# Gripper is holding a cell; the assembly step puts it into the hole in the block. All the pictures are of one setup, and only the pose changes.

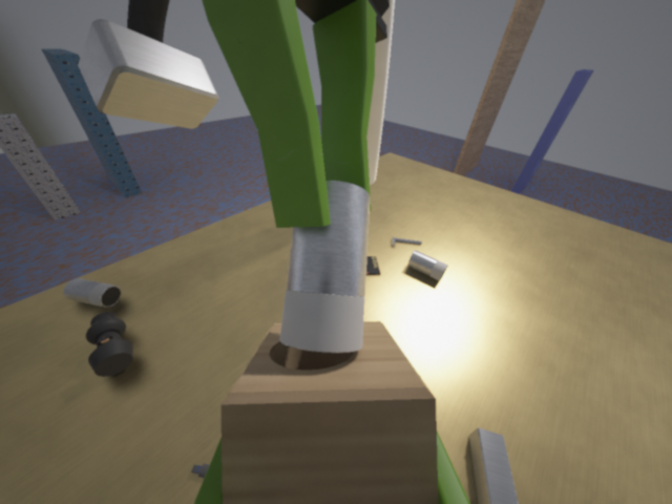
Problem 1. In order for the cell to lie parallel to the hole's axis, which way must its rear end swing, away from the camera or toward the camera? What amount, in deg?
12 degrees toward
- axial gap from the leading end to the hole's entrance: 2.9 mm

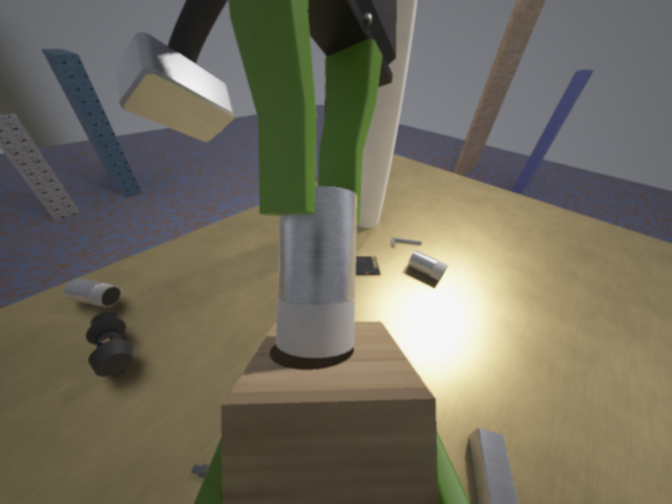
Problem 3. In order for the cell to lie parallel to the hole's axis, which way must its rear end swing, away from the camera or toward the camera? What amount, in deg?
1 degree toward
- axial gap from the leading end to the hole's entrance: 1.4 mm

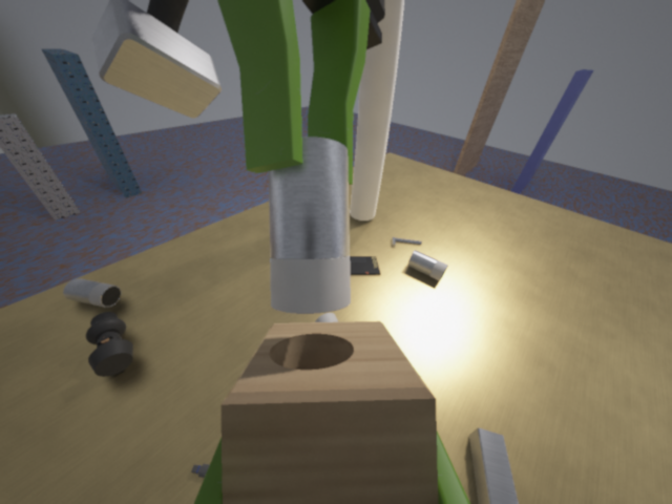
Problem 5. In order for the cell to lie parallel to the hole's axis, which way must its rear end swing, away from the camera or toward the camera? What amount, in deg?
0 degrees
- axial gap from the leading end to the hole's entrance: 14.9 mm

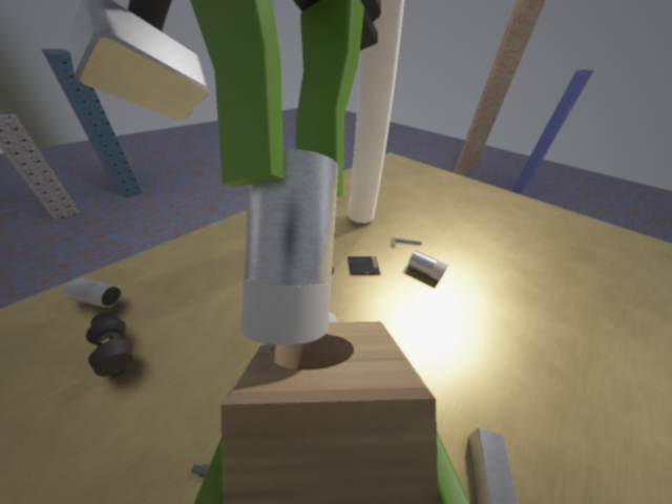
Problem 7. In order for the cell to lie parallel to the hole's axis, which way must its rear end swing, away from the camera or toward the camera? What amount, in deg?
2 degrees away
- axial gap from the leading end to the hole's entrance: 9.4 mm

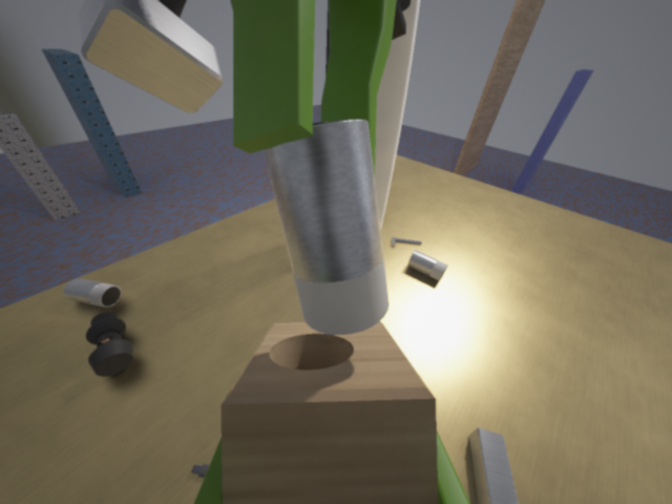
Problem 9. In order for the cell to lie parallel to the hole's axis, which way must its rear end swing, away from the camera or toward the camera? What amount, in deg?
18 degrees away
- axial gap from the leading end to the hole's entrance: 15.2 mm

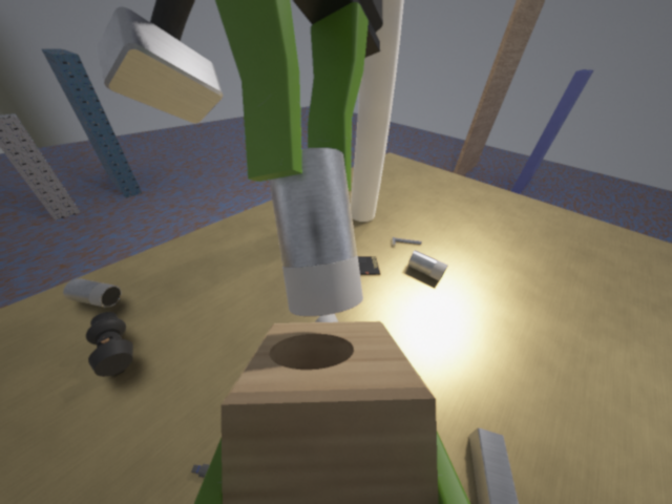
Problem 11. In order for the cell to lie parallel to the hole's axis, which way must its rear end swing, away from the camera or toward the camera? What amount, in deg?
2 degrees away
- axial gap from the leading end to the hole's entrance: 13.5 mm

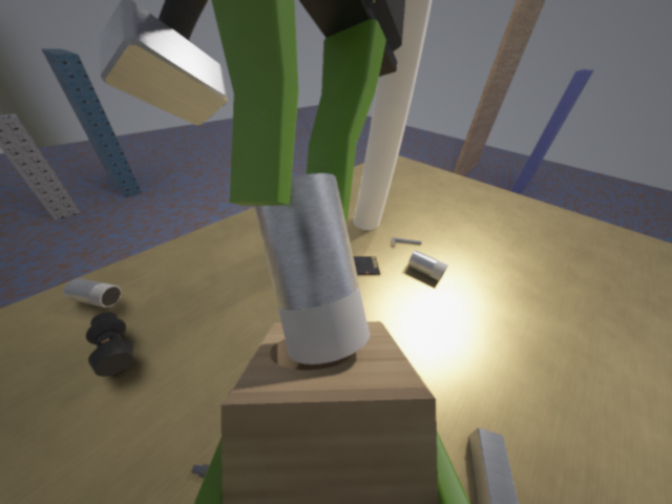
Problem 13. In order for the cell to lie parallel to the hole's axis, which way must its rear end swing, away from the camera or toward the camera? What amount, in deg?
1 degree away
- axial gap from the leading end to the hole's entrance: 3.6 mm

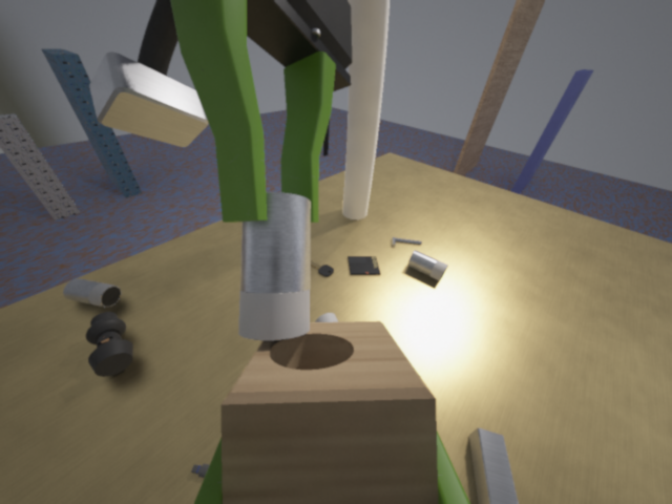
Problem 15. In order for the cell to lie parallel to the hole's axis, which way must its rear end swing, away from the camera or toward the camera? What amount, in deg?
5 degrees toward
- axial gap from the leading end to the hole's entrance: 1.9 mm
